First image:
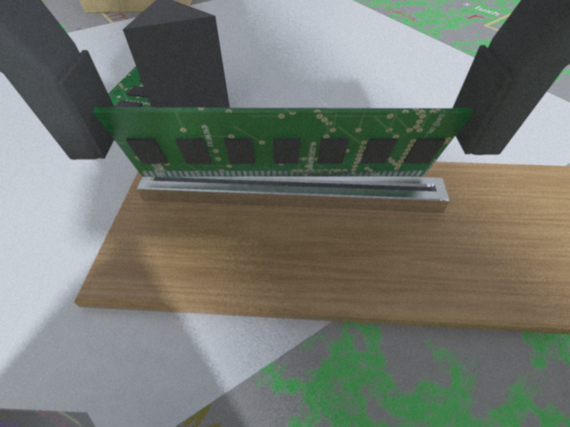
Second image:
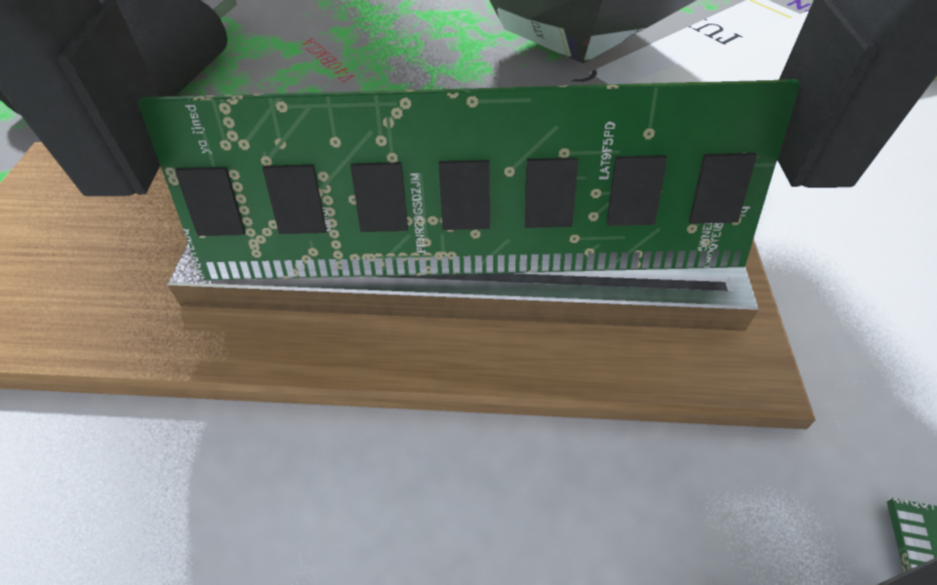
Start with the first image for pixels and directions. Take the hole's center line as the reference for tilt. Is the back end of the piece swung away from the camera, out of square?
No
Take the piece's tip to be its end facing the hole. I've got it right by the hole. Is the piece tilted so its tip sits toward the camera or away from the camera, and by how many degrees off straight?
Tip away from the camera, 15°
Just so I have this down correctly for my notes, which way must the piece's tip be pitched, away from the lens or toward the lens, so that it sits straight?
Toward
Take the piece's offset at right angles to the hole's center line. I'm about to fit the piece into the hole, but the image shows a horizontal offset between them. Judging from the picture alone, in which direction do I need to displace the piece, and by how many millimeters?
Right, 3 mm.
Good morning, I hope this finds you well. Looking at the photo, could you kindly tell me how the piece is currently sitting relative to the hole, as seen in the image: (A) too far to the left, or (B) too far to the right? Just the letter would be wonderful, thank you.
A
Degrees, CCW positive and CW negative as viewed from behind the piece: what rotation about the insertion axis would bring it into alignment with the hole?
-4°
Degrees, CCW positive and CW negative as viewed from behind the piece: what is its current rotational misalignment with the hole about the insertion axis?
4°
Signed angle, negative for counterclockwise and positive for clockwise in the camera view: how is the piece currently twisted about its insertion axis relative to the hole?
-4°
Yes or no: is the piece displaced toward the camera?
No
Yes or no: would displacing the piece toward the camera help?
Yes
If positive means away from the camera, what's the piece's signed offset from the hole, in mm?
+2 mm
